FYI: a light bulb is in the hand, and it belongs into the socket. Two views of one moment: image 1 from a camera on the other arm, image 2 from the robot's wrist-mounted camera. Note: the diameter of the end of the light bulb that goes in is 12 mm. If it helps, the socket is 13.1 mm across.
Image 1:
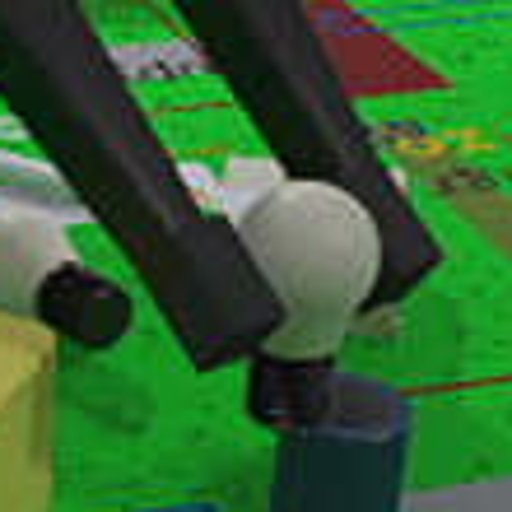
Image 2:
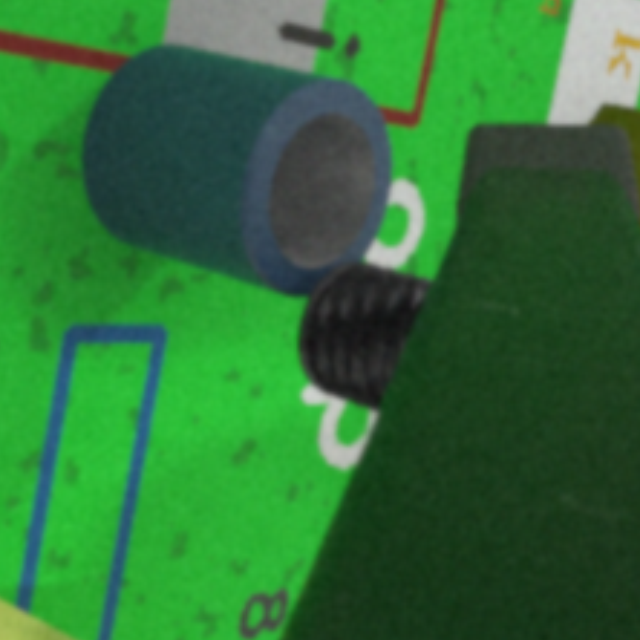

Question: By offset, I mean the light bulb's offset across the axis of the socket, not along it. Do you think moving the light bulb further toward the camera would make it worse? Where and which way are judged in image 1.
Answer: Yes
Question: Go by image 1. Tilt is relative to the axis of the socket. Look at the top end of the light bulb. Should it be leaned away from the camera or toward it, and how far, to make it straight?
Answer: Toward the camera, 2 degrees
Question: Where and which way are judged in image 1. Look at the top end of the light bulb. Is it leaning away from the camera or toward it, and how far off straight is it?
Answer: Away from the camera, 2 degrees
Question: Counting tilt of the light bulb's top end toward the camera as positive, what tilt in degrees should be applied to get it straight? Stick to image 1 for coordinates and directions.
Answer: 2°
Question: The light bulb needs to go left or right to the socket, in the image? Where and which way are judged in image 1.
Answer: Right
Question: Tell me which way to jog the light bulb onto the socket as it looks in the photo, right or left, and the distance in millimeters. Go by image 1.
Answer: Right, 8 millimeters
